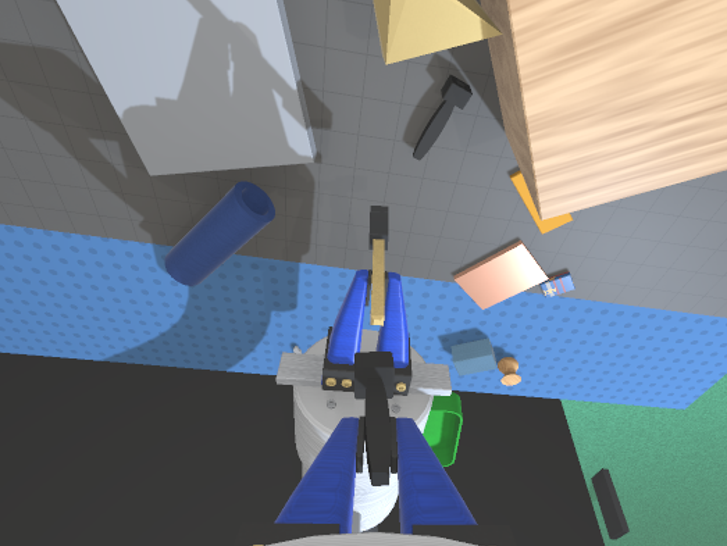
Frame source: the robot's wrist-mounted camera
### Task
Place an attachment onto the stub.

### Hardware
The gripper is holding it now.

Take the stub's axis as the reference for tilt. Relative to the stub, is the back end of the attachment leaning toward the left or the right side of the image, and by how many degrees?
Toward the right side, 3.2 degrees
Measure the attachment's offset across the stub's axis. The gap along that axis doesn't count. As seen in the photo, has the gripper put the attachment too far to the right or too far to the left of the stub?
It has put it too far to the left.
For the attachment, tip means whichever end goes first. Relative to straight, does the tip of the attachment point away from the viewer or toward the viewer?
away
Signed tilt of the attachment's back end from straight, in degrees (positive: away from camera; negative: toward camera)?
-12.5°
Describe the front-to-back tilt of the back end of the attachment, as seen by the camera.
Leaning toward the camera
